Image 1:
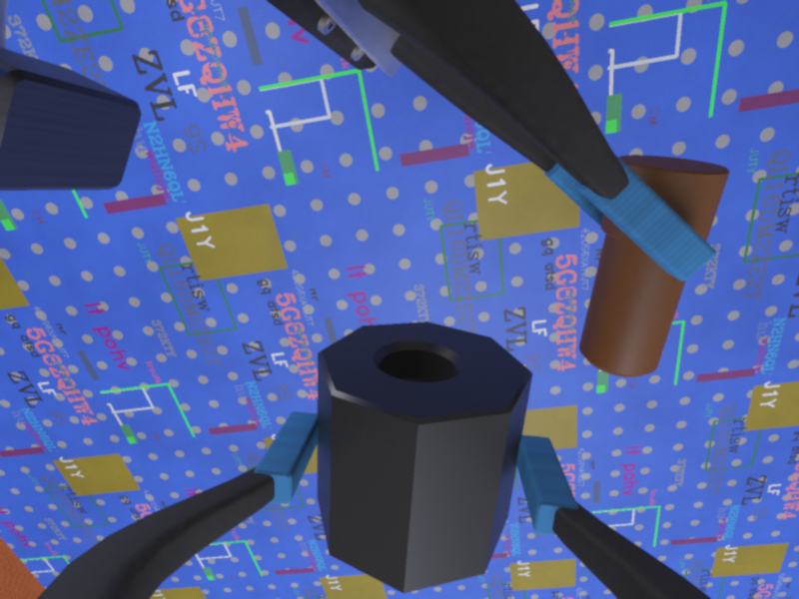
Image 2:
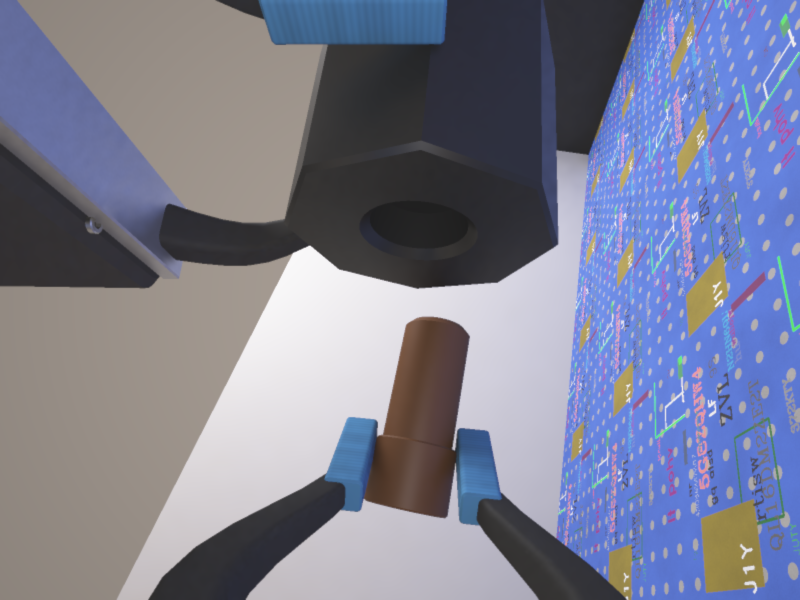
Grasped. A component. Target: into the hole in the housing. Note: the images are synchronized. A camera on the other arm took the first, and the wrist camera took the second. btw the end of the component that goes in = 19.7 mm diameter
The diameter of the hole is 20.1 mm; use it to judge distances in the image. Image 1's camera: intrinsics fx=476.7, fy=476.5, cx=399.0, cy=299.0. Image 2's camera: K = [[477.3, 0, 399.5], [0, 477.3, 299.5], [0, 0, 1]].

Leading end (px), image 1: [615, 360]
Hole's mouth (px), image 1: [418, 359]
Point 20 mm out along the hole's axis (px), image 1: [424, 287]
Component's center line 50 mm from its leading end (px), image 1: [668, 171]
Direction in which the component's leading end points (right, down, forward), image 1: [-0.05, 0.90, 0.42]
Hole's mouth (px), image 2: [417, 233]
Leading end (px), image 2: [438, 326]
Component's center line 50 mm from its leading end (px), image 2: [406, 501]
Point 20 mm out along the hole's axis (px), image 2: [408, 327]
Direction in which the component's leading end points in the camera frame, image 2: [0.20, -0.91, 0.36]
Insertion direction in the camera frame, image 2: [0.10, -0.93, 0.36]
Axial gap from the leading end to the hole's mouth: 1.7 mm
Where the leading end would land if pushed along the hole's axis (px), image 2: [438, 320]
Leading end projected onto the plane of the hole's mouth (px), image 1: [614, 366]

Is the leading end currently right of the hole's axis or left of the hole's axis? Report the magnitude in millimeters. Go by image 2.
Right, 6.9 mm

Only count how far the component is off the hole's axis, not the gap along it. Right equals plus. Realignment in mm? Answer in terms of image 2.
-6.9 mm

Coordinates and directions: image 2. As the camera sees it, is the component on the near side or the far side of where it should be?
the far side

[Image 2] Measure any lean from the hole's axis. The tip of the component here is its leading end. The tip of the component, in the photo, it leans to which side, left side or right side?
right

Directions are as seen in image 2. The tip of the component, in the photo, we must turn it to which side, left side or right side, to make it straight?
left

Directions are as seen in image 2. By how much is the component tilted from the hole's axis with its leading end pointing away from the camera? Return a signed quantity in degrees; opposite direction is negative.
0
